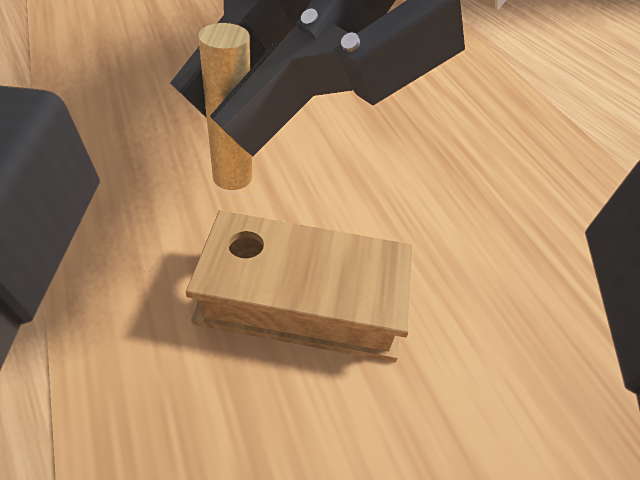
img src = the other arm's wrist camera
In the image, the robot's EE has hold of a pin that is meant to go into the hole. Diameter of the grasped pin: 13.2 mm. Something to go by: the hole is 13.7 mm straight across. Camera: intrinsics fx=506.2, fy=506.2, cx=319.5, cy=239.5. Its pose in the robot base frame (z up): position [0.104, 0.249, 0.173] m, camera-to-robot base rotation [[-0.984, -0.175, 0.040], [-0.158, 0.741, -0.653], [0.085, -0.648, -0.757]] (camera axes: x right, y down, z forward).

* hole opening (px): (246, 244)
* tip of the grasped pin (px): (232, 176)
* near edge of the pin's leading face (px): (233, 190)
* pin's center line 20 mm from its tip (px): (229, 127)
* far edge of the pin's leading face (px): (232, 163)
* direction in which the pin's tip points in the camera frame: [-0.08, 0.65, 0.76]
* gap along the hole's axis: 0.033 m
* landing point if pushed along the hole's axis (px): (236, 240)

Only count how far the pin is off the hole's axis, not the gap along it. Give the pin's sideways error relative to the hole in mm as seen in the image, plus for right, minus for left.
-4 mm

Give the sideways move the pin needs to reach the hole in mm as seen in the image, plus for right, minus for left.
+4 mm

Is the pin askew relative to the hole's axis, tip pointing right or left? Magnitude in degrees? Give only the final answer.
0°

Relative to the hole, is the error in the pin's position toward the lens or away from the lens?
Away from the lens

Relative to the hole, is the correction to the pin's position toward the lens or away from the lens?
Toward the lens

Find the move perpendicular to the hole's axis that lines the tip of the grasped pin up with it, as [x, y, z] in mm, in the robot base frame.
[-4.0, 1.1, 0.0]

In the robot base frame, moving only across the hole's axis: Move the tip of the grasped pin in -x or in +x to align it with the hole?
-x

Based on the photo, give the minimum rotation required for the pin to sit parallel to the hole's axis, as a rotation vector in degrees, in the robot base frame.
[0, 0, 0]

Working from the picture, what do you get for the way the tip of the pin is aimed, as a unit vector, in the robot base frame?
[0.00, 0.00, -1.00]
